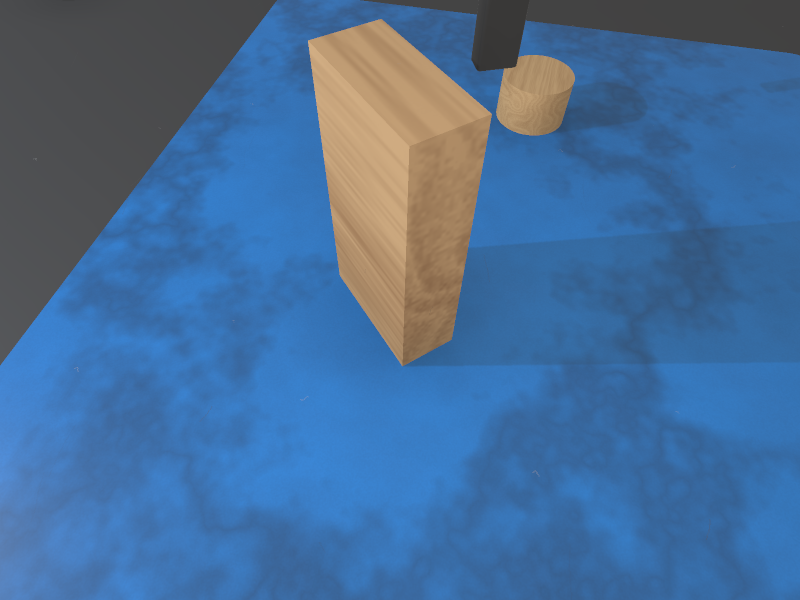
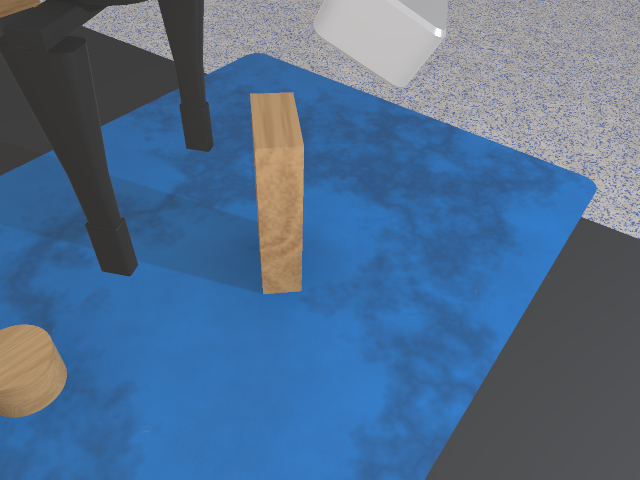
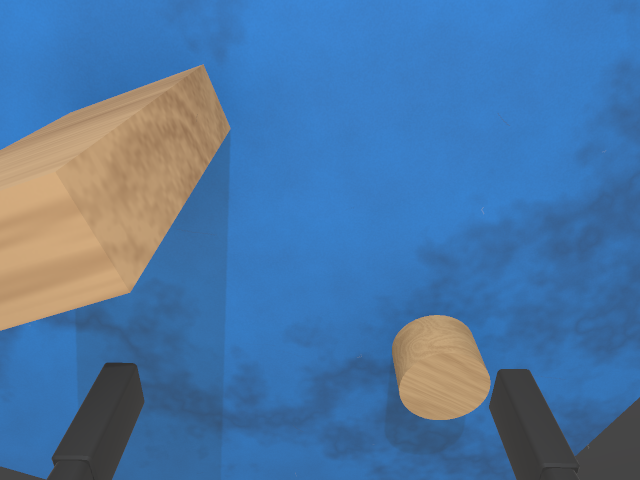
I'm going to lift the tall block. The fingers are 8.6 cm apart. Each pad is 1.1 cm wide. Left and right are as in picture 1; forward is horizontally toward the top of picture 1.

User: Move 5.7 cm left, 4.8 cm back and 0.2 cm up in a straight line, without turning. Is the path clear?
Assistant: No
